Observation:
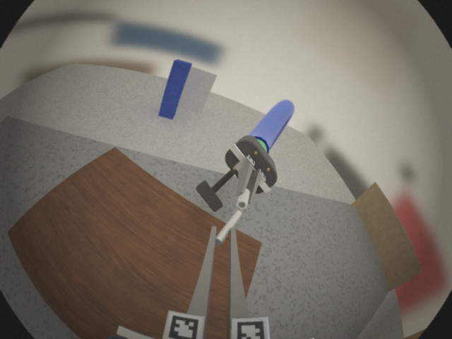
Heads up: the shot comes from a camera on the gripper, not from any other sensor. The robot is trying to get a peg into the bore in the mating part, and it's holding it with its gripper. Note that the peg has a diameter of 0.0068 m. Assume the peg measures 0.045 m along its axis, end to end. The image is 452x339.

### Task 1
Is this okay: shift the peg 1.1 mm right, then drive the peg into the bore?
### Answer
Not yet. Swing the peg's rear end 12 degrees right and 3 degrees farther from the camera, pivoting on its leading end. Then make that move, and slide it straight in.
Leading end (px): (238, 213)
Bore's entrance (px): (241, 205)
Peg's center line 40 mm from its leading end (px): (220, 238)
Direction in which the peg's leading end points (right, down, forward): [0.40, -0.24, 0.88]
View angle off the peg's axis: 36 degrees
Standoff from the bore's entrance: 14.8 mm
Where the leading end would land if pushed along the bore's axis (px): (240, 205)
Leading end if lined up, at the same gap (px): (239, 213)
